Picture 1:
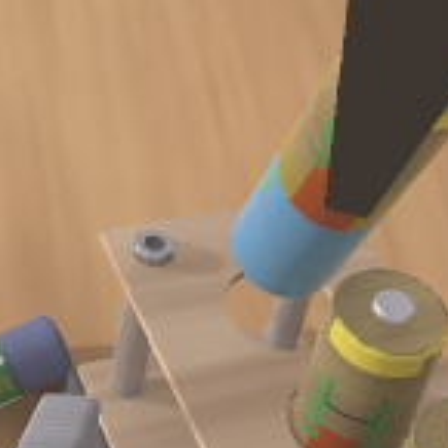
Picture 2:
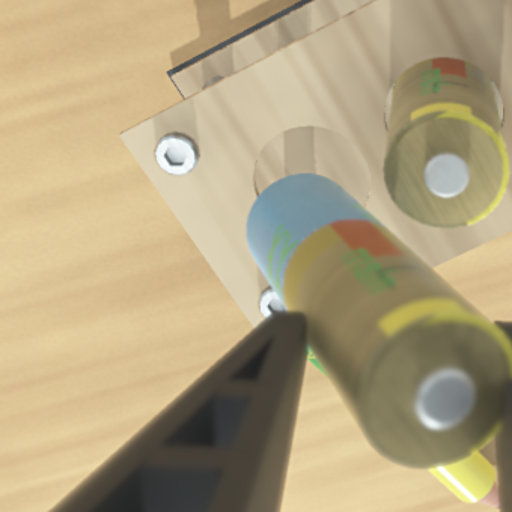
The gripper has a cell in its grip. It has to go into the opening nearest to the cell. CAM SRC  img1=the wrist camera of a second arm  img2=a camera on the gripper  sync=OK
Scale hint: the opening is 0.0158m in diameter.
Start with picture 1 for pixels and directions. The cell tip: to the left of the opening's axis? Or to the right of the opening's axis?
left
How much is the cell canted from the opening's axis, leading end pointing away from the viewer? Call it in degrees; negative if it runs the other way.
19.0
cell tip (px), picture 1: (284, 247)
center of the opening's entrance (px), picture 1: (283, 306)
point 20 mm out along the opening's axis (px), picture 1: (316, 199)
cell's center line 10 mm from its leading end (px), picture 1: (308, 215)
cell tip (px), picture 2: (302, 227)
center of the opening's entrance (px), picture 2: (312, 181)
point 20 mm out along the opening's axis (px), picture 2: (294, 243)
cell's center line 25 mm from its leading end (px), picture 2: (357, 293)
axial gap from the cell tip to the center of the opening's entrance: 10.7 mm
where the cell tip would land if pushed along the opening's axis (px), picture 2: (311, 196)
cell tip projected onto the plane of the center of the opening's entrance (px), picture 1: (268, 302)
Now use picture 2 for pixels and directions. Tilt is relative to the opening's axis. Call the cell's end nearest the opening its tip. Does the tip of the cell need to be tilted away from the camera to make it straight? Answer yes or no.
no
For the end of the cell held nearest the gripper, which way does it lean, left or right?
right
